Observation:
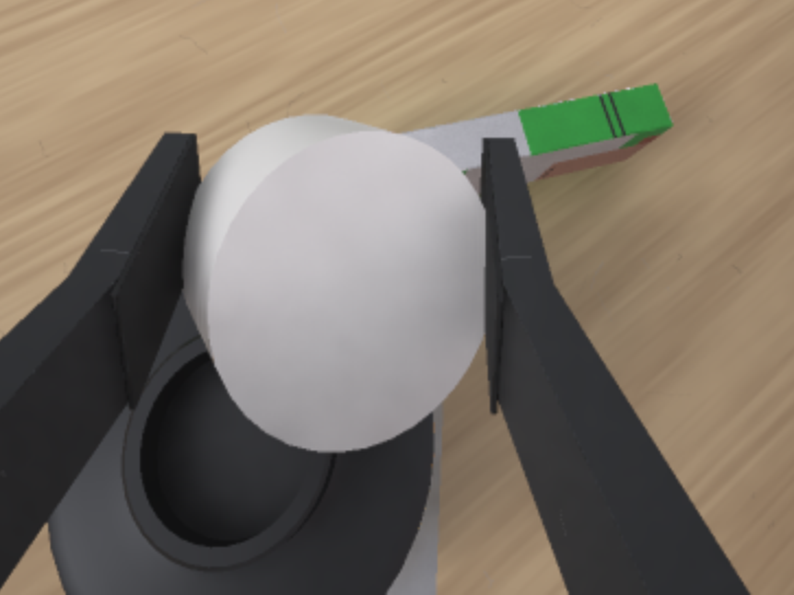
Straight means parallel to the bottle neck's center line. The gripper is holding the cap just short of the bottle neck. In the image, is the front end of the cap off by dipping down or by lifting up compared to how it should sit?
up

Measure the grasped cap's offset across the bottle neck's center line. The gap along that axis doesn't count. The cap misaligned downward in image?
No

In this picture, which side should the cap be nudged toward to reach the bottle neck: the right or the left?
It should be nudged toward the left.

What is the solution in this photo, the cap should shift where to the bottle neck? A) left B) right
A

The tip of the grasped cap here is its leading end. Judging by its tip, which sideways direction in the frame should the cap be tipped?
Right

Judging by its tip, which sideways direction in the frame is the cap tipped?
Left
